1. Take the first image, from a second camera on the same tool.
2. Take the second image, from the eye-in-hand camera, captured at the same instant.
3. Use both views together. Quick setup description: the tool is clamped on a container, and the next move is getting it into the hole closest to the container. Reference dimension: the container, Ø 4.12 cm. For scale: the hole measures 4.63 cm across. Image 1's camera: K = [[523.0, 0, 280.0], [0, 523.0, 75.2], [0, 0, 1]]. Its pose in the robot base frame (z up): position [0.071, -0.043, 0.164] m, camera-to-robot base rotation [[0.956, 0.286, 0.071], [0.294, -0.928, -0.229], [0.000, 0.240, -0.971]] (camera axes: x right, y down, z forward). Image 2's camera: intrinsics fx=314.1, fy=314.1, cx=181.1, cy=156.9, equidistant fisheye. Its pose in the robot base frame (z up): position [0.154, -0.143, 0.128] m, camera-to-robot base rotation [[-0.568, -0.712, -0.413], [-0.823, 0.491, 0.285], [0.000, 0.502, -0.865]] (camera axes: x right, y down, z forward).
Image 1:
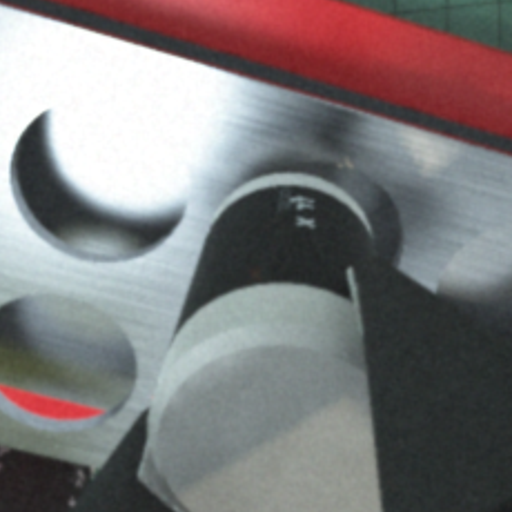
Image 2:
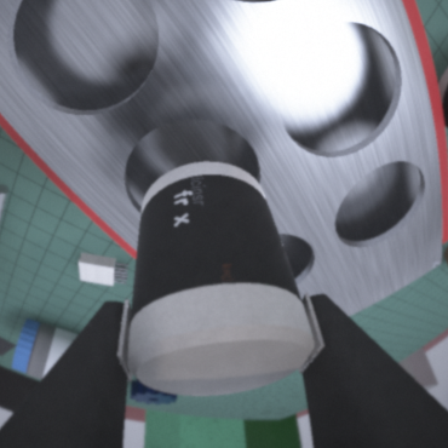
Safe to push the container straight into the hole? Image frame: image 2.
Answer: Not yet. Shift the container 3 mm left and 7 mm closer to the camera. Then guide it straight in.

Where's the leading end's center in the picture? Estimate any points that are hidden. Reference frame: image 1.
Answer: (289, 246)

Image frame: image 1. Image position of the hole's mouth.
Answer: (316, 242)

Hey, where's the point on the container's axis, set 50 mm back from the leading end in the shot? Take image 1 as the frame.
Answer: (282, 421)

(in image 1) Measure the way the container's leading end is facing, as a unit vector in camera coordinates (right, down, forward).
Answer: [0.04, -0.24, 0.97]

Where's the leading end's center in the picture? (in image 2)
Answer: (203, 210)

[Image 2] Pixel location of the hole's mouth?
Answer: (192, 182)

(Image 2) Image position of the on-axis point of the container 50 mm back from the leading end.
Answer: (220, 354)

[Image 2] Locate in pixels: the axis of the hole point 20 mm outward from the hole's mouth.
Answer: (194, 222)

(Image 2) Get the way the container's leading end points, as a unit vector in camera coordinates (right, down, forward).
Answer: [-0.03, -0.53, 0.85]

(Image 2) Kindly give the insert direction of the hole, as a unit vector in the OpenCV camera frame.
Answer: [0.00, -0.50, 0.86]

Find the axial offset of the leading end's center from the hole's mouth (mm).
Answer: 6 mm

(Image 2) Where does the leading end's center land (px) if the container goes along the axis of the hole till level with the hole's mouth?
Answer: (202, 198)

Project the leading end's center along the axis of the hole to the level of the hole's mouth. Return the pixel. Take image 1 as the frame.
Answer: (289, 232)

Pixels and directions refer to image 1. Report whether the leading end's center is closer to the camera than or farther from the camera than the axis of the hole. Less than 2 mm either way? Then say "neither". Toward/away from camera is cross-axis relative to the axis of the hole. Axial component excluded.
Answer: closer

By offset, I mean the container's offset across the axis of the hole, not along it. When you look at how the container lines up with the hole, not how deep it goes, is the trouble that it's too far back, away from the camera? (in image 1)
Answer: No
